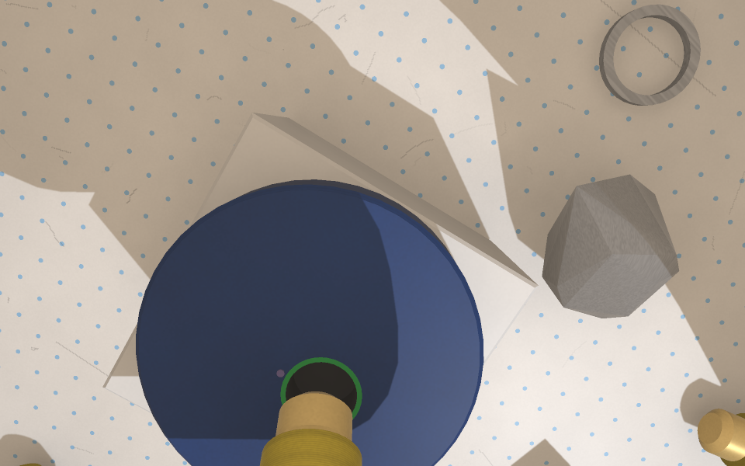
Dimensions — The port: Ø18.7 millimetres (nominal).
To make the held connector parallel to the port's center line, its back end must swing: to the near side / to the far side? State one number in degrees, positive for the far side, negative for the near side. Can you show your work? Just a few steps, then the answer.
Leading end at (316, 407)
10 mm back along its center line: (313, 443)
If it were straight, that would be at (312, 428)
The difference has a component of 16.2 px to the far side
At about 3.9 px/mm, that's 16.2 / 3.9 = 4.2 mm
Its back end leans asin(4.2 / 10) = 25° that way, so its leading end points to the near side
=> -25
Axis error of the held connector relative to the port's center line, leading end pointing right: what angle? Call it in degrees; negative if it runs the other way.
-5
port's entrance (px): (321, 395)
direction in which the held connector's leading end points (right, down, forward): [0.00, -0.60, 0.80]
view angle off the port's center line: 27°
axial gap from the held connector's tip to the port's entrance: 6.4 mm
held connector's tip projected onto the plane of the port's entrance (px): (319, 395)
